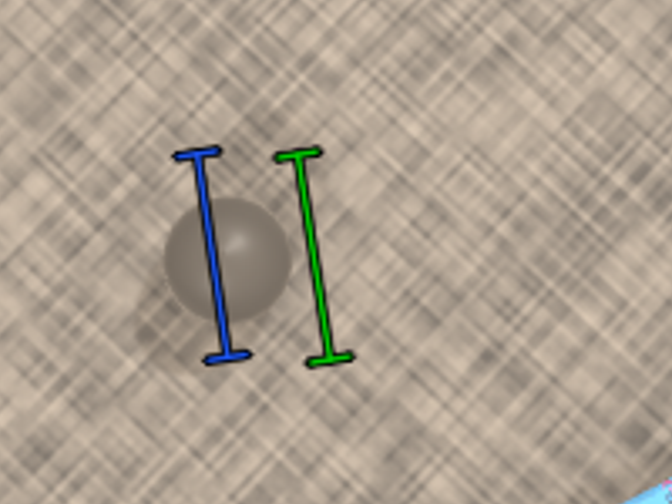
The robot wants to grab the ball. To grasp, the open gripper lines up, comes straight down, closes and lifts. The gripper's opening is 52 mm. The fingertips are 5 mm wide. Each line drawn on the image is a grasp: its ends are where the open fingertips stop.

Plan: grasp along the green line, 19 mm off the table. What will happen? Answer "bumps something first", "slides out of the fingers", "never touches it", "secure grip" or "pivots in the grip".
never touches it
